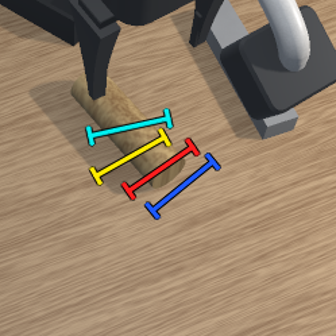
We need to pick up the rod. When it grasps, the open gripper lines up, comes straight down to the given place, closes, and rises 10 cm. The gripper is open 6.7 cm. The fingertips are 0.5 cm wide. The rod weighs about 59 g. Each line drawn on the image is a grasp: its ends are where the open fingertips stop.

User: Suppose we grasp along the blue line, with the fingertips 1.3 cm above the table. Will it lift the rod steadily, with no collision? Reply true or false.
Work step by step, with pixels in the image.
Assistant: Open fingertips: (152, 210) and (212, 161)
Way in: clear.
Between the pads: nothing. They close 1.0 cm to the side of it.
Answer: false
